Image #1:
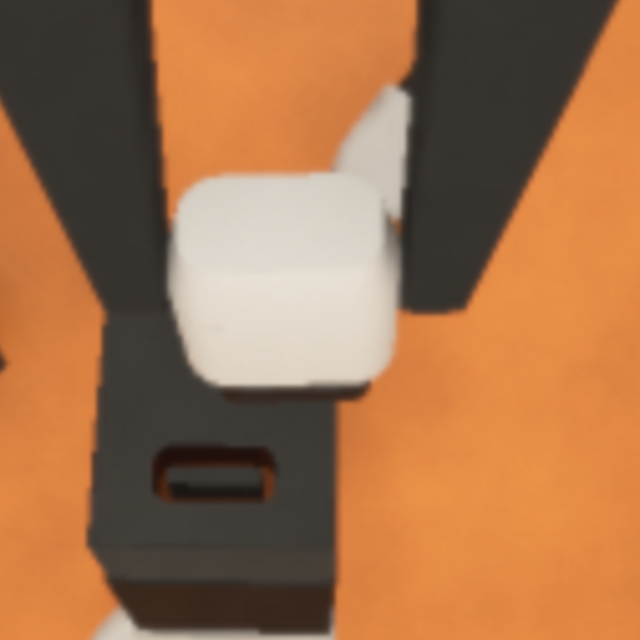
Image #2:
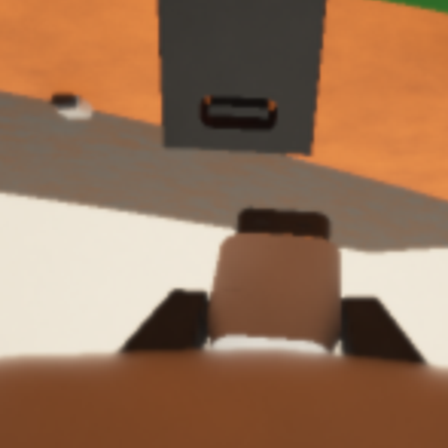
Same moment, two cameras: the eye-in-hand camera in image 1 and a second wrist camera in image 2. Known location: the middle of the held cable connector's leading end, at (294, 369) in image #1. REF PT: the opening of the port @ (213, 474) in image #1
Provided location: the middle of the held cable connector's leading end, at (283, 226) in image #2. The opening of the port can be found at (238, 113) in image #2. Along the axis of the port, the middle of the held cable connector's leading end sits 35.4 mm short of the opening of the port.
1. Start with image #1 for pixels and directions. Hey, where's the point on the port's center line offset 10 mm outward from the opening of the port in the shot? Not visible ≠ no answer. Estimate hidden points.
(208, 448)

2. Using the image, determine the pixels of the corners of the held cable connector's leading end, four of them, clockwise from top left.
(218, 337), (369, 335), (371, 402), (217, 404)

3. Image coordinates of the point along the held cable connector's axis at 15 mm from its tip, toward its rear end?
(287, 303)

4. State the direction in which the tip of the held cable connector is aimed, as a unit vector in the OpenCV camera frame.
[0.05, 0.28, 0.96]

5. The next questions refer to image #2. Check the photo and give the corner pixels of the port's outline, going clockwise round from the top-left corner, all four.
(199, 95), (277, 99), (275, 131), (200, 127)

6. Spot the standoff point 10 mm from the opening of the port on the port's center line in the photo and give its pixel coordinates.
(234, 139)

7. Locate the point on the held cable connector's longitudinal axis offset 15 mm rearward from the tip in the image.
(277, 288)

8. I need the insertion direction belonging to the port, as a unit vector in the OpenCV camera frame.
[0.04, -0.72, 0.69]

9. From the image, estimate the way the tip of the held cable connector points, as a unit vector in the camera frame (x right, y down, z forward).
[0.07, -0.71, 0.70]

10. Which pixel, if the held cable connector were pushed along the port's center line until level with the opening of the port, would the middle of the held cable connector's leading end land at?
(289, 117)

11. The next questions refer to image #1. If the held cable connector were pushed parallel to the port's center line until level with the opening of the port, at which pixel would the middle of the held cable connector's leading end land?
(295, 476)

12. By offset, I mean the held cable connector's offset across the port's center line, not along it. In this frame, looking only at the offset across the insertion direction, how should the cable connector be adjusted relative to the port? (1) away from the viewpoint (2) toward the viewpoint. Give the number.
1

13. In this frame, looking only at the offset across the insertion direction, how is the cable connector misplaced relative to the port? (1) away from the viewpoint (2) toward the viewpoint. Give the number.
2

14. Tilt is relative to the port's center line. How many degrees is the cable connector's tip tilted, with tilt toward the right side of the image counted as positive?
1.9°

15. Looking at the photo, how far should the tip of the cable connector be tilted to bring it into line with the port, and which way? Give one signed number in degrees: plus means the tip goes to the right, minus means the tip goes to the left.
-1.9°

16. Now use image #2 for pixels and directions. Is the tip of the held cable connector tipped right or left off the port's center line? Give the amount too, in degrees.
2.0 degrees right
